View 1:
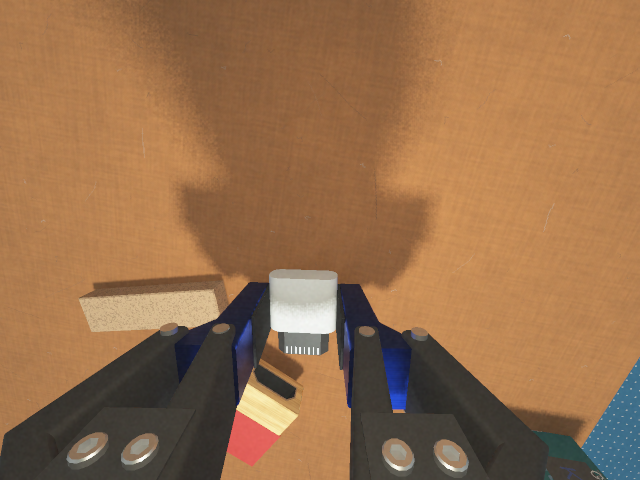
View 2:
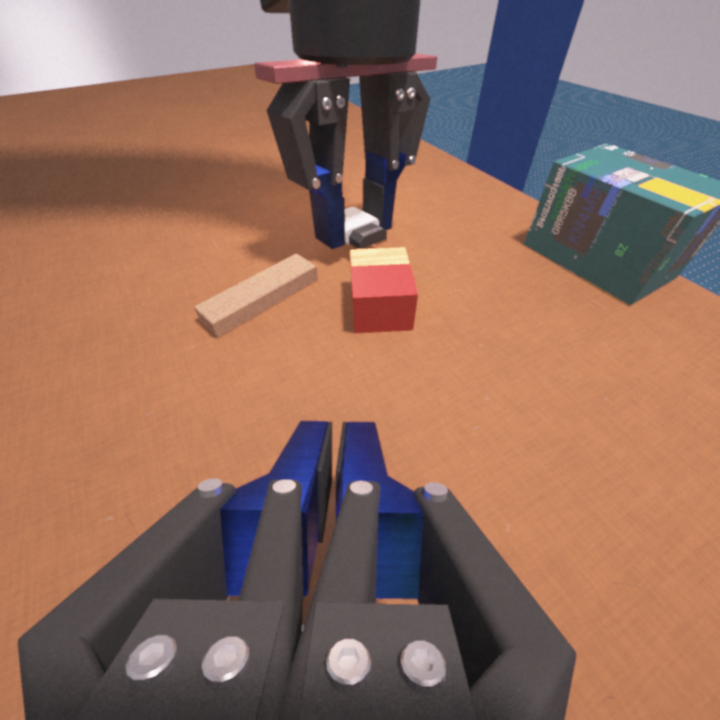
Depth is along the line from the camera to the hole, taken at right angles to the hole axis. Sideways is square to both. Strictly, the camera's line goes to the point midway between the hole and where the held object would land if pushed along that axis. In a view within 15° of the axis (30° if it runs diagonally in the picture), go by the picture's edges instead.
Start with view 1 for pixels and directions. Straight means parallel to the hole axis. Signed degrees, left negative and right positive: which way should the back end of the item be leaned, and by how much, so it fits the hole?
+34°

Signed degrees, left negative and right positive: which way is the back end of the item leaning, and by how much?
-34°

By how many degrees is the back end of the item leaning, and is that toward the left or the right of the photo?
34°, toward the left.
